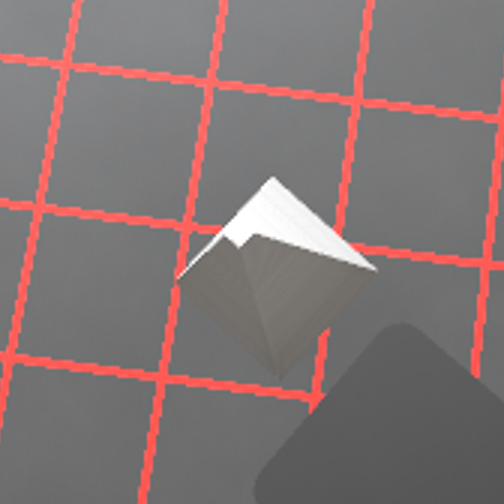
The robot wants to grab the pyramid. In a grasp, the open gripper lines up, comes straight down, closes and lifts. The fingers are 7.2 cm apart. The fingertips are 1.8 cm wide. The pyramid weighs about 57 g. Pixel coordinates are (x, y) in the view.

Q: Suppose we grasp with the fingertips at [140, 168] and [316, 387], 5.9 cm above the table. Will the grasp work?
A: Yes.
